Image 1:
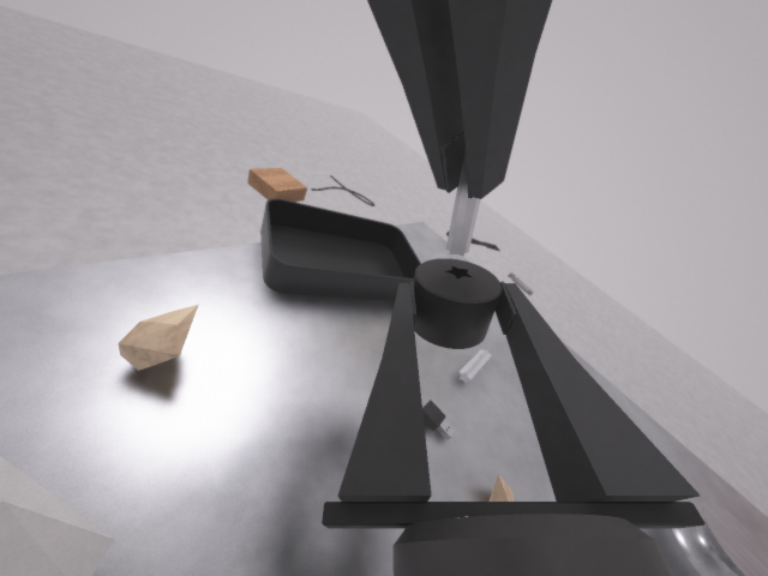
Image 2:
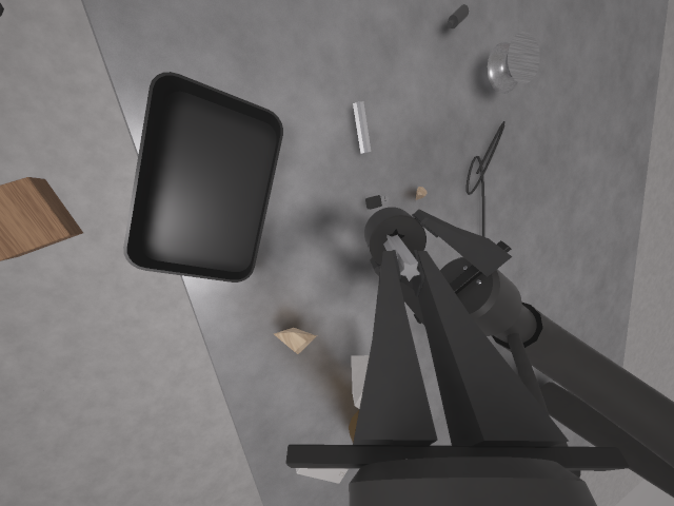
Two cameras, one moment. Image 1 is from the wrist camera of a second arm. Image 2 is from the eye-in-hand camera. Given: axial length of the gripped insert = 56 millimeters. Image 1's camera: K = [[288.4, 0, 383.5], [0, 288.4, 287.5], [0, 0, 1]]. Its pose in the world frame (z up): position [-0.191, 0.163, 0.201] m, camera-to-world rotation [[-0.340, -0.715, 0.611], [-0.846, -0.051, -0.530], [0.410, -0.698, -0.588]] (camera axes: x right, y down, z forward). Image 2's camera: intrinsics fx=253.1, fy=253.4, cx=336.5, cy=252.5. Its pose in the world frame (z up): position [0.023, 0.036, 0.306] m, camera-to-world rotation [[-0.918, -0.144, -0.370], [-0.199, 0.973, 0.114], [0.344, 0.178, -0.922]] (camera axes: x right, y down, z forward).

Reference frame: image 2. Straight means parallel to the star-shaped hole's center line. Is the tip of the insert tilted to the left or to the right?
The tip is tilted to the right.
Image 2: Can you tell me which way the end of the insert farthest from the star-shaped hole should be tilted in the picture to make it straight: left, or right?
Right
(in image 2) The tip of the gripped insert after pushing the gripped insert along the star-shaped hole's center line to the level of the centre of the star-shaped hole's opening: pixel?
[388, 237]
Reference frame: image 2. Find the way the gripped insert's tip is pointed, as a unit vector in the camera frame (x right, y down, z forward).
[0.01, -0.35, 0.94]
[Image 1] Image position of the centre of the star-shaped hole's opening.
[459, 272]
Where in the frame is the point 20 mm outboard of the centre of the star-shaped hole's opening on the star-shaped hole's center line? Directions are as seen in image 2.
[401, 246]
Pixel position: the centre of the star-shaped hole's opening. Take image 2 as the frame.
[395, 238]
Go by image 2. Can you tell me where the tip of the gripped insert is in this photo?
[391, 241]
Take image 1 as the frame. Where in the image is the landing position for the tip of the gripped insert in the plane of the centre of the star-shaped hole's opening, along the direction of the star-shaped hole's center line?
[453, 268]
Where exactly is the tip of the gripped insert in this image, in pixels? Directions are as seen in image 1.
[457, 251]
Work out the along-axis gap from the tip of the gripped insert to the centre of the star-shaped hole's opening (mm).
11 mm
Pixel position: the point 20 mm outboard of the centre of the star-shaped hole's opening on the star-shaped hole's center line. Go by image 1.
[467, 240]
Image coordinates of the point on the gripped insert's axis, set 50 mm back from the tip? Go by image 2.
[407, 267]
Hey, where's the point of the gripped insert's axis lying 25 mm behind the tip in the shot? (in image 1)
[466, 208]
